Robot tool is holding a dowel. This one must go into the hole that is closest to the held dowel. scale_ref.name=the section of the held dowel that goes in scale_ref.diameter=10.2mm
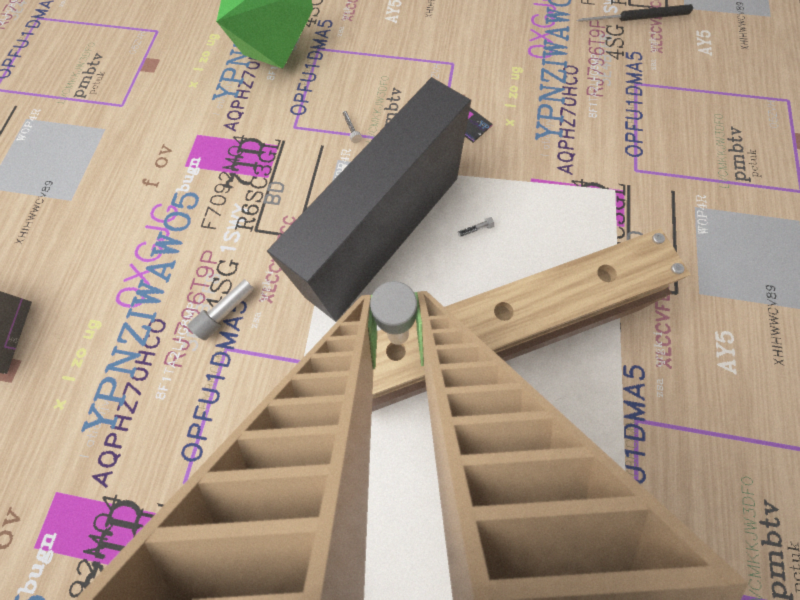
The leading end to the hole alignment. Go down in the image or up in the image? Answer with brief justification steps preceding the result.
Leading end at (398, 333), hole at (395, 351)
Gap along the axis ≈ 29.1 mm
Pushed straight in, it lands at (399, 346)
Its miss has a component of 5.0 px up in the image
Scale that way ≈ 1.84 px/mm
Offset = 5.0 / 1.84 = 2.7 mm
Answer: down
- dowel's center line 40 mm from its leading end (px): (394, 309)
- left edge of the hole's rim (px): (385, 351)
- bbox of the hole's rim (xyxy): [385, 341, 405, 361]
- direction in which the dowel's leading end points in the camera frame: [0.03, 0.31, 0.95]
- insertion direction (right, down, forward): [0.03, 0.31, 0.95]
